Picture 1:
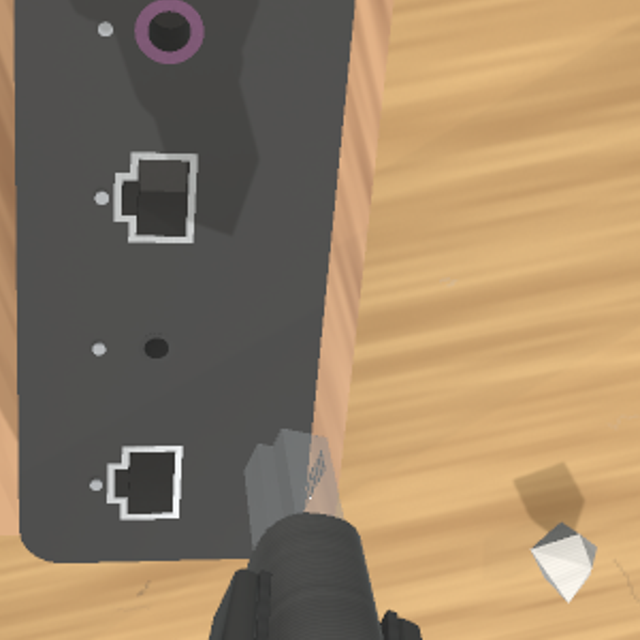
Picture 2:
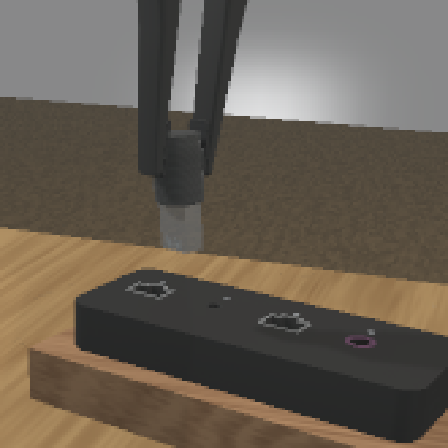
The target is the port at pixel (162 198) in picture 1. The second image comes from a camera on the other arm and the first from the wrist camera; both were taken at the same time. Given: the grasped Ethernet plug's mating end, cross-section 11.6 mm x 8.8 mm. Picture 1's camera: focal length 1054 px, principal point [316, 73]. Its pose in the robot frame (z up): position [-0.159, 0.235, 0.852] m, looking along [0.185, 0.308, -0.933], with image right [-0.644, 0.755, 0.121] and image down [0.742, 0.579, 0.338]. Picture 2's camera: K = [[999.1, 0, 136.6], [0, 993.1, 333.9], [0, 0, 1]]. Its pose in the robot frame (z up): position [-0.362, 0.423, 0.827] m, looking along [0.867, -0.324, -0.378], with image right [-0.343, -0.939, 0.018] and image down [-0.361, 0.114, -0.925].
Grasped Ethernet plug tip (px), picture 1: [288, 463]
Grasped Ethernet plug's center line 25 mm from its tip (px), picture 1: [314, 626]
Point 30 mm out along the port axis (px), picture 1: [158, 310]
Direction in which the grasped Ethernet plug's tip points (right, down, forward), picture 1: [-0.15, -0.42, 0.90]
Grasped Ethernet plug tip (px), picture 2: [182, 248]
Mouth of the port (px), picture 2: [284, 323]
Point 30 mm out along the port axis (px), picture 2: [291, 232]
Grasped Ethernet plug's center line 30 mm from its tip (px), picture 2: [176, 152]
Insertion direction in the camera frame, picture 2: [-0.02, 0.93, 0.38]
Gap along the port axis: 24.1 mm
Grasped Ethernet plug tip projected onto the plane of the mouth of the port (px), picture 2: [179, 321]
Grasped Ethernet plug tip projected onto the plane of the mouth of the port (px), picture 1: [273, 358]
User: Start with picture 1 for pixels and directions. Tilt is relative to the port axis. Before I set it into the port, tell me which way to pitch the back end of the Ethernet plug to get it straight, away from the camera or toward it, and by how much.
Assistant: Toward the camera by 5°
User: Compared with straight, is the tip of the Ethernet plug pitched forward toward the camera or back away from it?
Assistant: The tip is pitched forward toward the camera.
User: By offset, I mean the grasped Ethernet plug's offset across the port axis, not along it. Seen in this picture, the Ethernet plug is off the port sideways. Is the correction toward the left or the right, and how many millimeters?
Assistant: Toward the left, 15.1 mm
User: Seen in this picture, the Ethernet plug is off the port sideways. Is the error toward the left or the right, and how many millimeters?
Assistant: Toward the right, 15.1 mm
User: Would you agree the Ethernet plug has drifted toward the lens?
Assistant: No
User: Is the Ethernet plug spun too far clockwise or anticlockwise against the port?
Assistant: clockwise
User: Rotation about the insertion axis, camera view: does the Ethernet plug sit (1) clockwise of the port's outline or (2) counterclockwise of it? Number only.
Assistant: 1
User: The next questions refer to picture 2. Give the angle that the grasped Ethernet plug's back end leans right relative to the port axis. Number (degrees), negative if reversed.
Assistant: -5
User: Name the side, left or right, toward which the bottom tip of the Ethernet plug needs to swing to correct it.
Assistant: left
